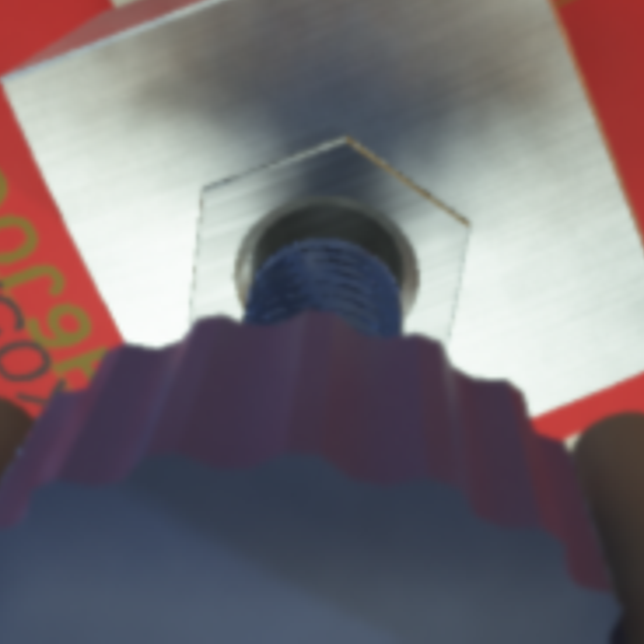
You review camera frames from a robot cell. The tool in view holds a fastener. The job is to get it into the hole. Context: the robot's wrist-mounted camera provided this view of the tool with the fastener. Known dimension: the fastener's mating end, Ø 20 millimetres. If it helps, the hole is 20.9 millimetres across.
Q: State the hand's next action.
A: It's lined up and straight, so push it straight in.

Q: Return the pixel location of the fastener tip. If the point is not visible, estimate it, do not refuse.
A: (325, 304)

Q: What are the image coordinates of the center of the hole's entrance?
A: (326, 279)

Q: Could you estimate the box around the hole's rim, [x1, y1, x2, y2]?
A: [248, 209, 404, 345]

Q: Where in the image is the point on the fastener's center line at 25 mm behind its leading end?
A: (313, 407)

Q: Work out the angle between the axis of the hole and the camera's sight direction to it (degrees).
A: 26°

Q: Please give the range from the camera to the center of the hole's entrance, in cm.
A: 13.7 cm

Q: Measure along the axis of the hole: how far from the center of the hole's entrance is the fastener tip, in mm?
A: 7.4 mm

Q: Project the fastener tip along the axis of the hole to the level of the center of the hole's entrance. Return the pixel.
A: (327, 280)
